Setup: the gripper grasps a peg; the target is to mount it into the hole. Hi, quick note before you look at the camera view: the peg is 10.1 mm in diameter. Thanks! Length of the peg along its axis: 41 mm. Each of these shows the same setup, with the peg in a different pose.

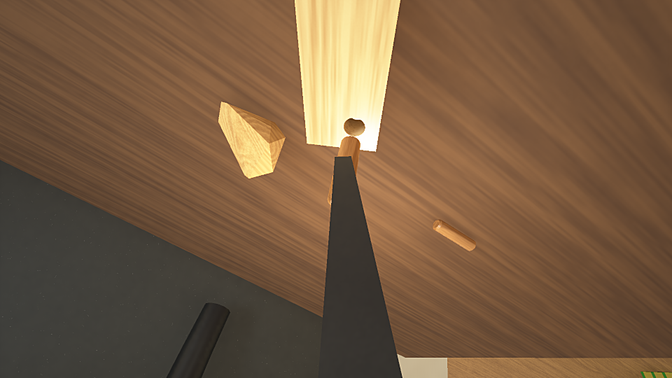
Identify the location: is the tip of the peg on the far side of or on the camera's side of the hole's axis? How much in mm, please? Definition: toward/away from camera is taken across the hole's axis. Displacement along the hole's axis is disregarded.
2.3 mm to the far side
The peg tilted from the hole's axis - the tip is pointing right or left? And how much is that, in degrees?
0.4 deg left

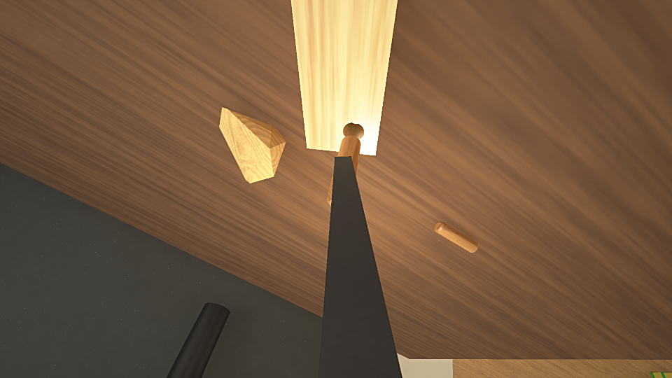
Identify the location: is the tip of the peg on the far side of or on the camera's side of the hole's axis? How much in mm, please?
0.0 mm
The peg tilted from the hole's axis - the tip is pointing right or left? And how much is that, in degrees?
0.0 deg

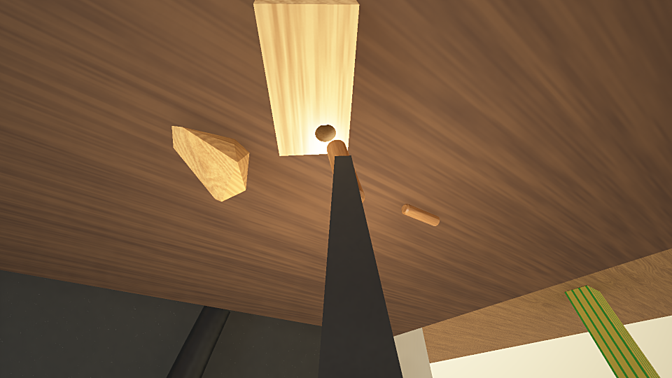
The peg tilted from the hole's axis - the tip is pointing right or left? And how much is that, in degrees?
4.5 deg left

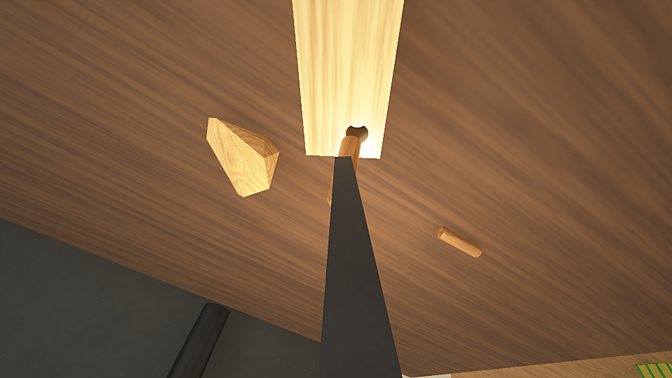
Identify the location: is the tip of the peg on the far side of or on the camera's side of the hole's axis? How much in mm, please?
4.0 mm to the far side
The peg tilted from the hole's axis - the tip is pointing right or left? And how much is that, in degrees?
5.3 deg right

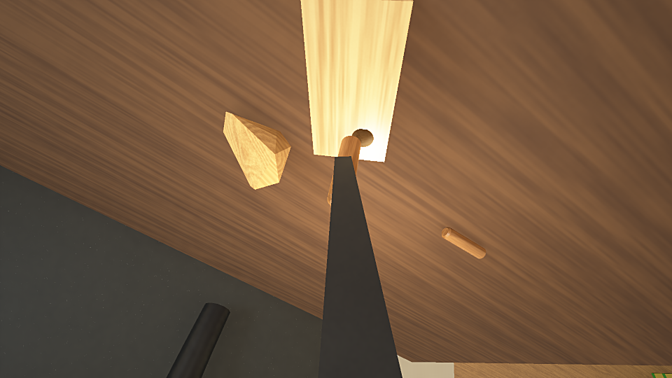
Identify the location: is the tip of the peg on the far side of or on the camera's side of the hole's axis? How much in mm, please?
0.5 mm to the far side
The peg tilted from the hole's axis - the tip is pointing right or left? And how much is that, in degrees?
0.0 deg

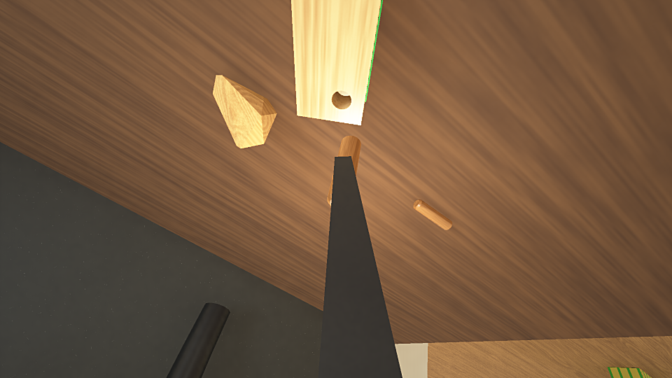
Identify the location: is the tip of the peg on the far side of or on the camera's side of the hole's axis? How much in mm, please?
4.1 mm to the far side
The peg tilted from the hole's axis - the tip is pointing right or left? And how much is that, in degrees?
0.0 deg
